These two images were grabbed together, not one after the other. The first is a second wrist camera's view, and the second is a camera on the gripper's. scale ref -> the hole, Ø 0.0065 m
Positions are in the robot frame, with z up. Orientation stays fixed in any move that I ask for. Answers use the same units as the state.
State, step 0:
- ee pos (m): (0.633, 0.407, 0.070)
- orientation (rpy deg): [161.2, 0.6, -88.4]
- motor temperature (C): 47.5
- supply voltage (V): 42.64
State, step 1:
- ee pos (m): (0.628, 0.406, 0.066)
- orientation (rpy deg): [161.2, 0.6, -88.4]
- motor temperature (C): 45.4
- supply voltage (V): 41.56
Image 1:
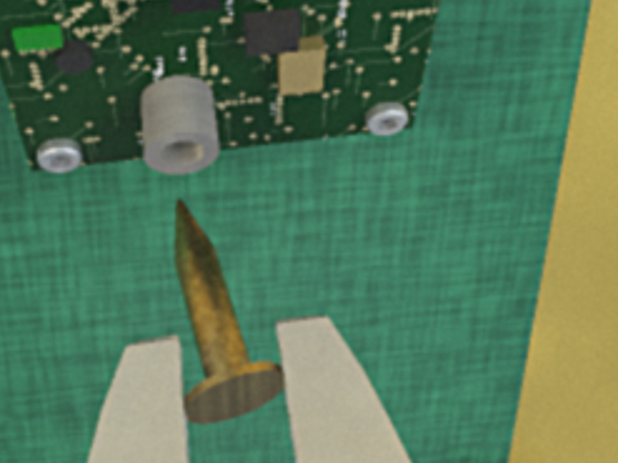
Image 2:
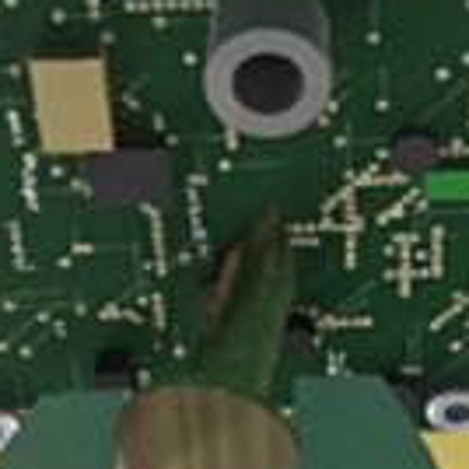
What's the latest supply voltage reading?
41.56 V
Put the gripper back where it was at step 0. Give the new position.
(0.633, 0.407, 0.070)
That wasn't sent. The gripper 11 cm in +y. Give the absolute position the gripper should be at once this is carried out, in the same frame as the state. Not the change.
(0.628, 0.516, 0.066)
